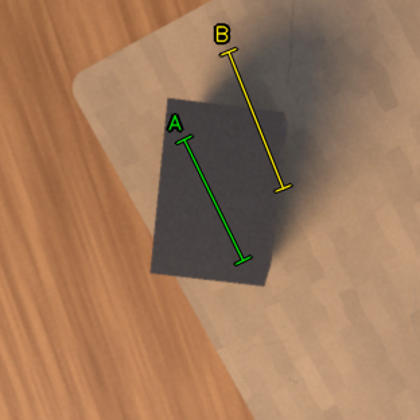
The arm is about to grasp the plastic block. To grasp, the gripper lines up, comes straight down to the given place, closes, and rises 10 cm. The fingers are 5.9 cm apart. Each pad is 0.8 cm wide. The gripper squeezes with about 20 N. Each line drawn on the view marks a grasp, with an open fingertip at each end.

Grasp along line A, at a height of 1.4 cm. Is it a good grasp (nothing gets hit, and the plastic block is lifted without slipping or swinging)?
No
